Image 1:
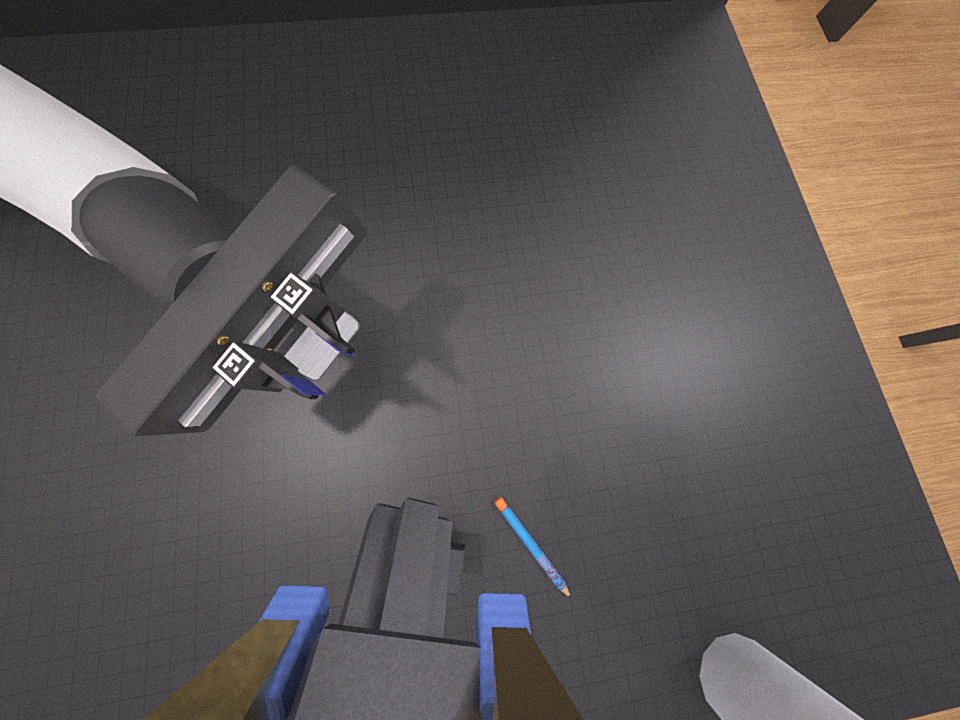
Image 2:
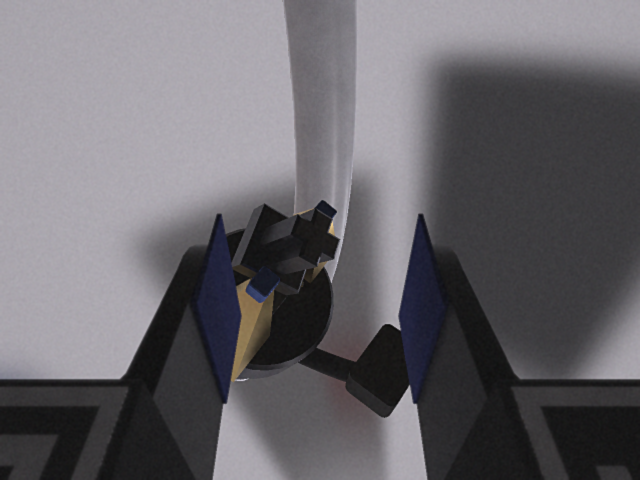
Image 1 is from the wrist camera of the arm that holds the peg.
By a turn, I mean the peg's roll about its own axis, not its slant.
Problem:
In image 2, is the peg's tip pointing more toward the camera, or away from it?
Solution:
toward
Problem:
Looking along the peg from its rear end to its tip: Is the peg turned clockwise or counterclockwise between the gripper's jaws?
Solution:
clockwise
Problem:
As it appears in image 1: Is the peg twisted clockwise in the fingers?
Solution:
yes
